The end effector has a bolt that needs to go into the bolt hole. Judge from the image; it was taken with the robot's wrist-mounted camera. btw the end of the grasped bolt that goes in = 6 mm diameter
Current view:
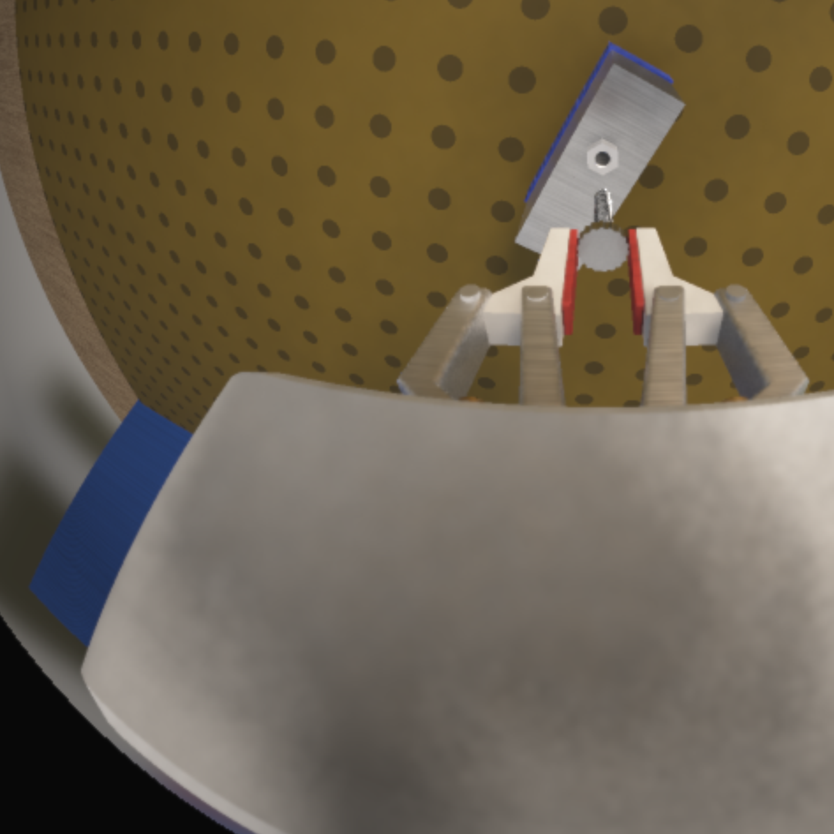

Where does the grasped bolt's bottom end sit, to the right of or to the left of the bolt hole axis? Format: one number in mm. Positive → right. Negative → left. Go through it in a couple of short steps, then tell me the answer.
Leading end at [602, 196], bolt hole at [602, 159]
Gap along the axis ≈ 44.5 mm
Pushed straight in, it lands at [602, 150]
Its miss has a component of 0.0 px left
Scale that way ≈ 2.33 px/mm
Offset = 0.0 / 2.33 = 0.0 mm
=> 0.0
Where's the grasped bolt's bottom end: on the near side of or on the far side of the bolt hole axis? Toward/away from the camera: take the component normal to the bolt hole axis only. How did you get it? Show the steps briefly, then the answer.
Leading end at [602, 196], bolt hole at [602, 159]
Gap along the axis ≈ 44.5 mm
Pushed straight in, it lands at [602, 150]
Its miss has a component of 9.0 px to the near side
Scale that way ≈ 2.17 px/mm
Offset = 9.0 / 2.17 = 4.1 mm
=> Near side
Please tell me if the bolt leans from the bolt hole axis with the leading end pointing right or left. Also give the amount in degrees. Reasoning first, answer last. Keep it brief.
Leading end at [602, 196]
30 mm back along its center line: [602, 244]
If it were straight, that would be at [603, 244]
The difference has a component of 0.6 px left
At about 3.58 px/mm, that's 0.6 / 3.58 = 0.2 mm
Its back end leans asin(0.2 / 30) = 0° that way
=> 0°
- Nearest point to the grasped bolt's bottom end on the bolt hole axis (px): [603, 207]
